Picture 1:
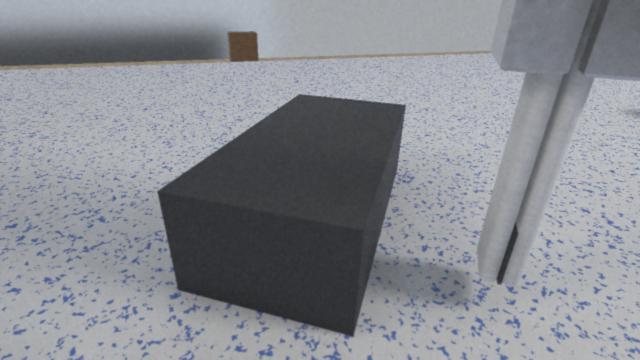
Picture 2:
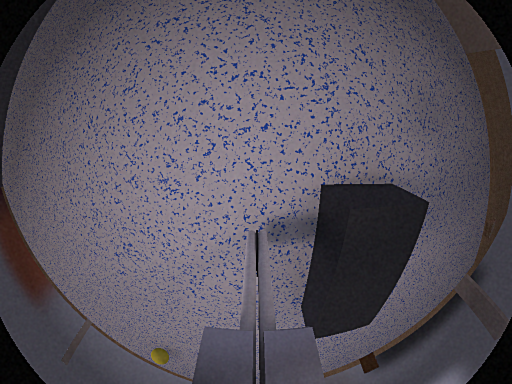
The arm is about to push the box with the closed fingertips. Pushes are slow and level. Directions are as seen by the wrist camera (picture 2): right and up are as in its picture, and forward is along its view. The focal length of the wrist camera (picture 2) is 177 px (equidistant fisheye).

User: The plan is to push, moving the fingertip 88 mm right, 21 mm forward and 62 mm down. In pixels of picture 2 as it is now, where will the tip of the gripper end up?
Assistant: [345, 290]

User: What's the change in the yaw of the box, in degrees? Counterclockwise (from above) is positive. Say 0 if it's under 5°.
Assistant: 28

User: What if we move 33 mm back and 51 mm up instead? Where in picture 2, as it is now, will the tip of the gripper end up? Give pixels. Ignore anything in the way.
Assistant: [257, 163]

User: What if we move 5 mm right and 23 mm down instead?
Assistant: [263, 271]
